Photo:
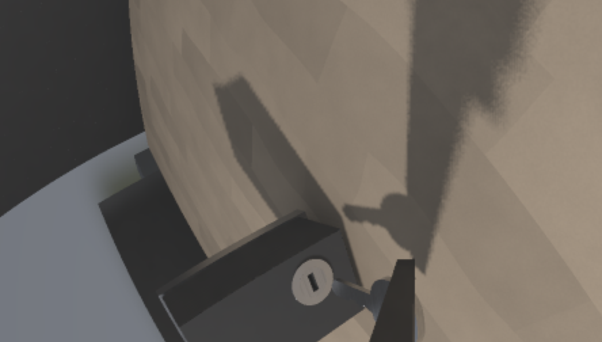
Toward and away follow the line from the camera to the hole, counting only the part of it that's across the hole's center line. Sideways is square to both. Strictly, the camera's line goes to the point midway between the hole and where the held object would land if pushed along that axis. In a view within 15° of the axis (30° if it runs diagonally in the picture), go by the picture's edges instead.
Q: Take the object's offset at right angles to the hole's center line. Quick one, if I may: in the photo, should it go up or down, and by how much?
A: Down, 2.7 mm
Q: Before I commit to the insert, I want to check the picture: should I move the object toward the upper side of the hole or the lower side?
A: Move it toward the lower side in the picture.
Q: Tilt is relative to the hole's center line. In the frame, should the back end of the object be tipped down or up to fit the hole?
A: down
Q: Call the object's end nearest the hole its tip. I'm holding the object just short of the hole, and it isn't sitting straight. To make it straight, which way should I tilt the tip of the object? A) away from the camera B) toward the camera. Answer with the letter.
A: B
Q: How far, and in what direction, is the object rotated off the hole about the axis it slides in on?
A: 11 degrees clockwise
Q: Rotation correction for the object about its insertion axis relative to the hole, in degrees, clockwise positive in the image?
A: -11
